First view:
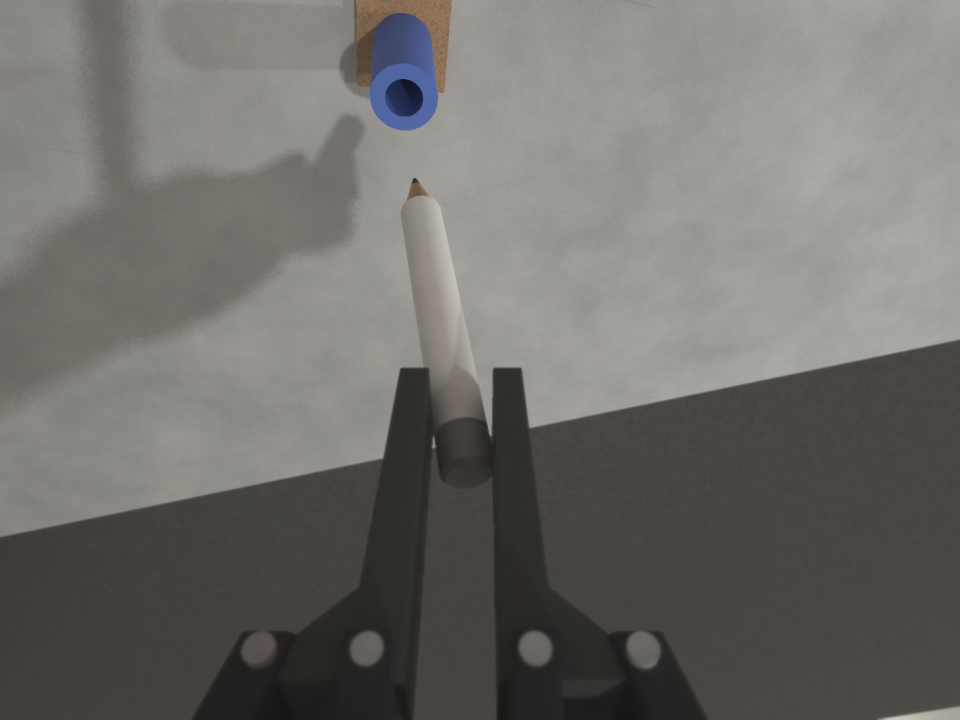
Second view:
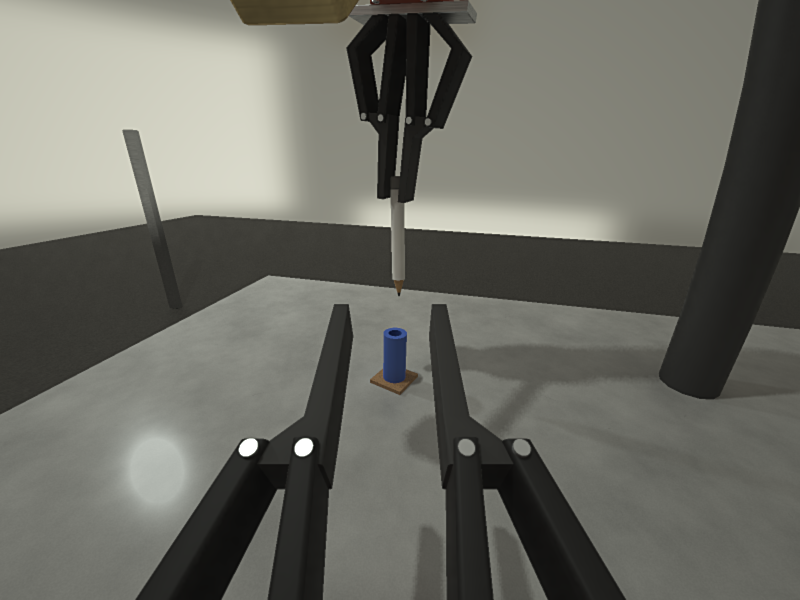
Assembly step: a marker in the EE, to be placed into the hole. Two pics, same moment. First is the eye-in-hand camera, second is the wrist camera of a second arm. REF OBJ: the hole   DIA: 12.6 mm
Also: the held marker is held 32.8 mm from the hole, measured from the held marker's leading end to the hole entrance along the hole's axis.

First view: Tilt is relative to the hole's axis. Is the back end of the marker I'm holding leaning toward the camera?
No.

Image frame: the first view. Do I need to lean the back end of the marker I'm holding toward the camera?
Yes.

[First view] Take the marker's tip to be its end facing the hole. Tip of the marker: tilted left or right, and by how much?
Left by 4.6°

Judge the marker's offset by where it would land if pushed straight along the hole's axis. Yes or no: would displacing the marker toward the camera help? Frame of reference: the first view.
Yes

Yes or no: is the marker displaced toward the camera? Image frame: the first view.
No

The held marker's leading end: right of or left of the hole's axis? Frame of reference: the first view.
Right

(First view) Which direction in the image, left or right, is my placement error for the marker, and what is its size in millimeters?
Right, 2.5 mm

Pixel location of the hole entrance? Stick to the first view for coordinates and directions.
[404, 98]

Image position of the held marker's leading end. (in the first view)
[414, 179]

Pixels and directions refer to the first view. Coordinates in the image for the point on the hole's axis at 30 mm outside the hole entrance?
[405, 140]

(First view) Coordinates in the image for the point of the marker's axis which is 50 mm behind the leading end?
[435, 290]

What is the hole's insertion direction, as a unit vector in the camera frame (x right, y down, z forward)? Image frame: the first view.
[-0.09, -0.71, 0.70]

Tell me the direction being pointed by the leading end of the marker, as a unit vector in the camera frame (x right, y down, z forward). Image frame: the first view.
[-0.17, -0.75, 0.64]

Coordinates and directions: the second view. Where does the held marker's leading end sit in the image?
[399, 296]

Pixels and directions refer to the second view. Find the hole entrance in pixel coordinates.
[395, 333]

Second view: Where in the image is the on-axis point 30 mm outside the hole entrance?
[395, 303]

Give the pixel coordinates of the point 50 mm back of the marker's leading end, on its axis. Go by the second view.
[398, 242]

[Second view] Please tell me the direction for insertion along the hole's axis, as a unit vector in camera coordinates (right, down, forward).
[-0.02, 0.92, 0.38]

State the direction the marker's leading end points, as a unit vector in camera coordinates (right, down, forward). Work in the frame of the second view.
[0.02, 0.96, 0.29]

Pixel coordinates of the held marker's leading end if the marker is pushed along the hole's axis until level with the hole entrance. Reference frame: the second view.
[398, 327]

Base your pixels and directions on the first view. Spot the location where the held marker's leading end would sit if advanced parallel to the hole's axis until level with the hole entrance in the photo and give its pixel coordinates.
[412, 130]

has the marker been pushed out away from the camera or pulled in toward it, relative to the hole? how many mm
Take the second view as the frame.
pushed out away from the camera, 11.1 mm

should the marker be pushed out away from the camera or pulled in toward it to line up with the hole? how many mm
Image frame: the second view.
pulled in toward the camera, 11.1 mm

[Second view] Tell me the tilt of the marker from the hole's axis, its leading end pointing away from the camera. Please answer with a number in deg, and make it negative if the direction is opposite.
-5.9

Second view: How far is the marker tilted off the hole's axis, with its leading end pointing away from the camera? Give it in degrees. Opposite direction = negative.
-5.9

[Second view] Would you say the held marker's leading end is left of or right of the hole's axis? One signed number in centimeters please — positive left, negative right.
-0.29
